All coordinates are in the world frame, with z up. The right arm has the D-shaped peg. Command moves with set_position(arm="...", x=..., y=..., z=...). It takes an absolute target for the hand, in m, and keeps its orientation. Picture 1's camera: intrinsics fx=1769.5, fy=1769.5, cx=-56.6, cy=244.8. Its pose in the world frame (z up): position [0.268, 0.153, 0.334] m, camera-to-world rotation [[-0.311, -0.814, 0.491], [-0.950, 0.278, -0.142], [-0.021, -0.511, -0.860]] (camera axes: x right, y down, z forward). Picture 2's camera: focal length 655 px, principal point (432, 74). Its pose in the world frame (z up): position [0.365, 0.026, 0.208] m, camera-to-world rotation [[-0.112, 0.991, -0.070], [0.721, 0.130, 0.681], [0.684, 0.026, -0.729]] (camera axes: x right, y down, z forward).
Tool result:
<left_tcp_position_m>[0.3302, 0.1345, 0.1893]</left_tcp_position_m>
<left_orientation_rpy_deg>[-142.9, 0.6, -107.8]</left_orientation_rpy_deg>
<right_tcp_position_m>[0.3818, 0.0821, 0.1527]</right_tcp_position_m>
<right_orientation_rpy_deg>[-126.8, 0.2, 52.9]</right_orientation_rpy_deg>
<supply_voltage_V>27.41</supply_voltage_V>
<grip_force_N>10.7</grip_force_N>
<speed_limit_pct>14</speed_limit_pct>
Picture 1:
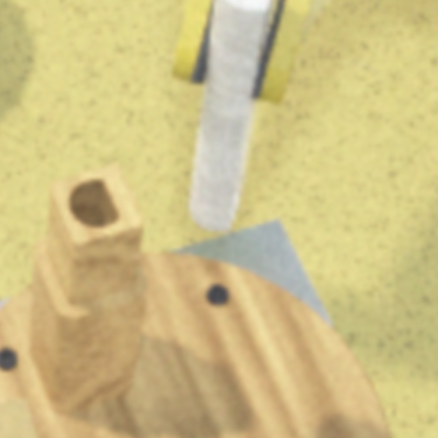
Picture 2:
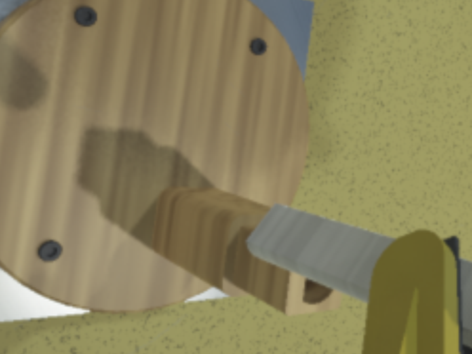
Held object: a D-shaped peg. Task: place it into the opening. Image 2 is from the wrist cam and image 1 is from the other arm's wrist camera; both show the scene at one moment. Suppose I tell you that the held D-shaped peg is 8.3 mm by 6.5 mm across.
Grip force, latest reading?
10.7 N
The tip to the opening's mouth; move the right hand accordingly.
set_position(arm="right", x=0.3918, y=0.0964, z=0.1459)
